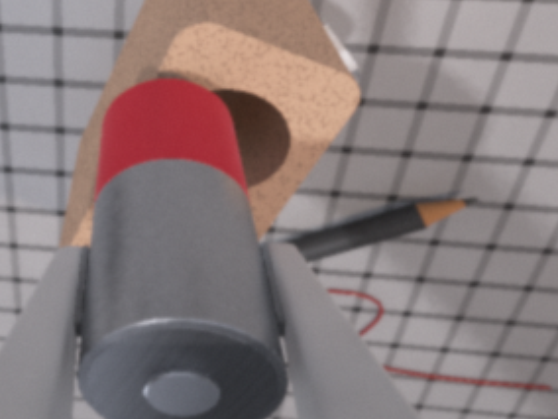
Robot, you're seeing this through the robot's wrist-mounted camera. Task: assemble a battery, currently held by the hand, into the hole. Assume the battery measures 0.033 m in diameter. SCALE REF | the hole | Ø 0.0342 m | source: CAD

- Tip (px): (166, 131)
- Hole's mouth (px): (224, 143)
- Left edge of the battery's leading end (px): (102, 136)
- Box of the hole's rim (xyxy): [159, 88, 290, 192]
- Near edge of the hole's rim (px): (220, 89)
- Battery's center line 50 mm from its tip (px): (177, 320)
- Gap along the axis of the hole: 5.0 mm
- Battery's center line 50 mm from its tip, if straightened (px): (170, 313)
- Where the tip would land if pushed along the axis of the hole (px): (166, 119)
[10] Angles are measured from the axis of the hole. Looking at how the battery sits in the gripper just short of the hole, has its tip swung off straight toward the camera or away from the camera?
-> Its tip has swung 2° toward the camera.
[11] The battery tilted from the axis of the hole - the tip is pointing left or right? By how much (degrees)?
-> Left, 1 degree
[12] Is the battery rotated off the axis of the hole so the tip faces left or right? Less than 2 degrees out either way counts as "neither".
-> neither
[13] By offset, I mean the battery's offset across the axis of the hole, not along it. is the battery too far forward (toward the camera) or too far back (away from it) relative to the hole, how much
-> too far forward, 8.9 mm
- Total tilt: 2 degrees
